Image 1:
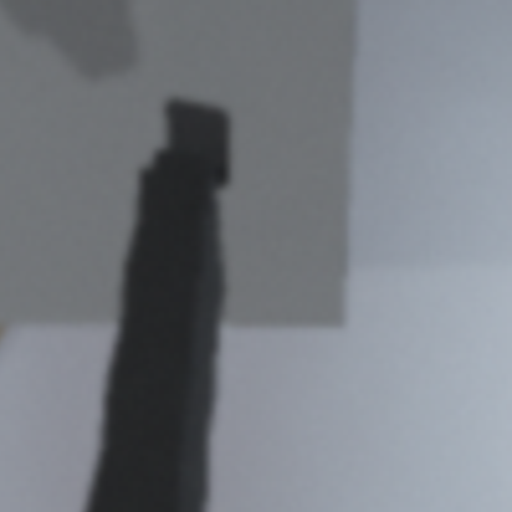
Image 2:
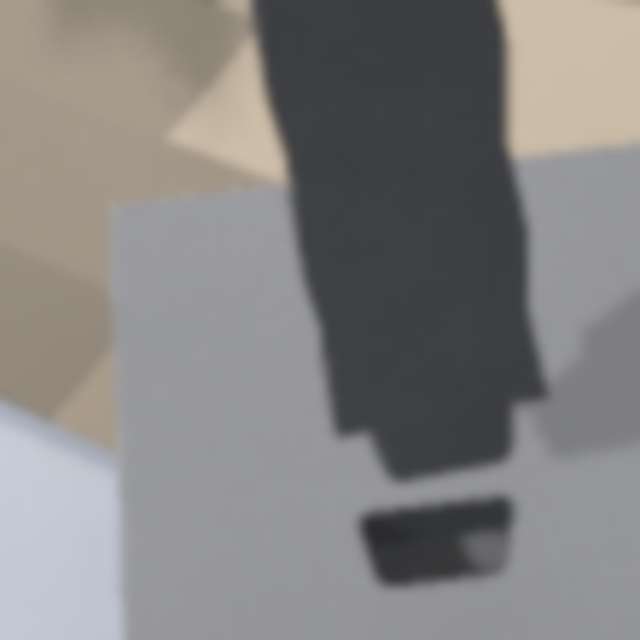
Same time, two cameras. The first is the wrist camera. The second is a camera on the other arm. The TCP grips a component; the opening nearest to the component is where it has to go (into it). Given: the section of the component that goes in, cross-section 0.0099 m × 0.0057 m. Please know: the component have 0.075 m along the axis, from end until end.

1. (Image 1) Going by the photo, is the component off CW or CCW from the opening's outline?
It's off 4° CCW.
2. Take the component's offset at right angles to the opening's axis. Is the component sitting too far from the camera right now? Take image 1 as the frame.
No
